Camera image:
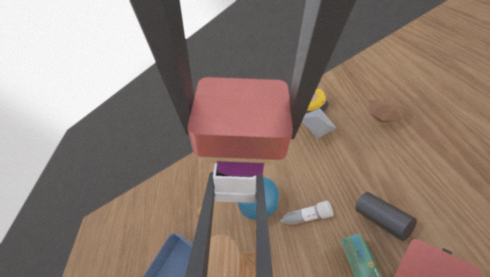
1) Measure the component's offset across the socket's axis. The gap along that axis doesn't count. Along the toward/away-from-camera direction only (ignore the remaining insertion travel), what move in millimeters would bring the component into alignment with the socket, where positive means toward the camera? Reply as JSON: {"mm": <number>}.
{"mm": -17}
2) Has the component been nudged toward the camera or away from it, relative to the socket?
Toward it
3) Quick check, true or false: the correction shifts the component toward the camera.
False
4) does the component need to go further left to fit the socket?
yes
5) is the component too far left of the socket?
no
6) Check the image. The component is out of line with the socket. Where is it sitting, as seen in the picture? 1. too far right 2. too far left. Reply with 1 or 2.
1
